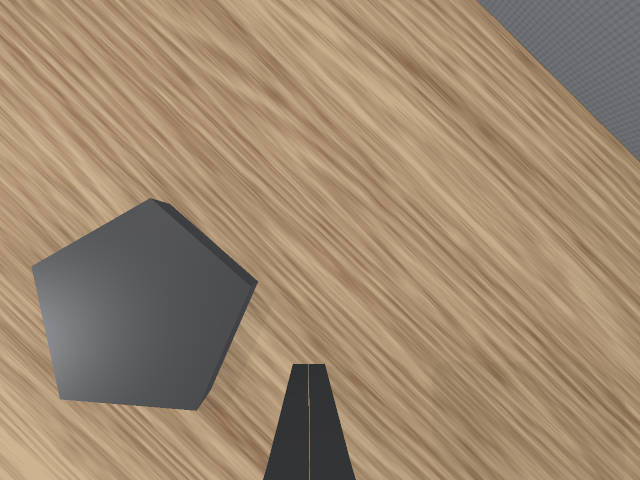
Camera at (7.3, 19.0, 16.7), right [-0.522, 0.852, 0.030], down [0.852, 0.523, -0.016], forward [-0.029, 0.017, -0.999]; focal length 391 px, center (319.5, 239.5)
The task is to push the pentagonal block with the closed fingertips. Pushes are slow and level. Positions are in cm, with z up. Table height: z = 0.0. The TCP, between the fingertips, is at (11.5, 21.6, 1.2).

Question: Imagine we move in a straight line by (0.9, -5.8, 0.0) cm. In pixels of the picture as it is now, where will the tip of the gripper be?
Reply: (170, 316)

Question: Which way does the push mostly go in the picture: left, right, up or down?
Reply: left

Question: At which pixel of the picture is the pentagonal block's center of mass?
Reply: (149, 307)

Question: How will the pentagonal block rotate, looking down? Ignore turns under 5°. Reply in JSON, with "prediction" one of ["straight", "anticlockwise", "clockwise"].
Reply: {"prediction": "straight"}

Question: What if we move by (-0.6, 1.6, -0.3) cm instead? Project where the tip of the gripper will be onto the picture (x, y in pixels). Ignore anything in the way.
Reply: (349, 377)
